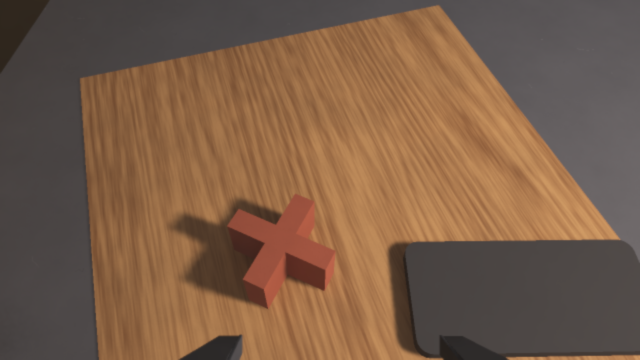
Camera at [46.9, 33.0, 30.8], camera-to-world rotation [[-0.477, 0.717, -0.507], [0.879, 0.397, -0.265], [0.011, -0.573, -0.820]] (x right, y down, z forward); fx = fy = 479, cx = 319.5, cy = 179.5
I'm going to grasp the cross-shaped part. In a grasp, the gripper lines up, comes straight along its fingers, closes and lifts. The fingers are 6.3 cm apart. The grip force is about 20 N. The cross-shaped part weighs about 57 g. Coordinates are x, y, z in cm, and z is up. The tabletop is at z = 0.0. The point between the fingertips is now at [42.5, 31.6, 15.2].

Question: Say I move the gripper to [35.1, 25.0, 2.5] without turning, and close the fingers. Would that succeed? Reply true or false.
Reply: true

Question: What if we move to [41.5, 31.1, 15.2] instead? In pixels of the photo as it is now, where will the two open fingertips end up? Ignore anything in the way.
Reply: [245, 308] and [434, 309]

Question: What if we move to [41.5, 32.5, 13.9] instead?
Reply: [285, 341] and [466, 342]

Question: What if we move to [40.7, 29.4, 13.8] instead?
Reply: [225, 281] and [392, 281]

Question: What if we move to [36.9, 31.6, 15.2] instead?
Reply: [325, 211] and [491, 212]

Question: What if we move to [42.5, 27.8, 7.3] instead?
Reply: [196, 354] and [328, 354]
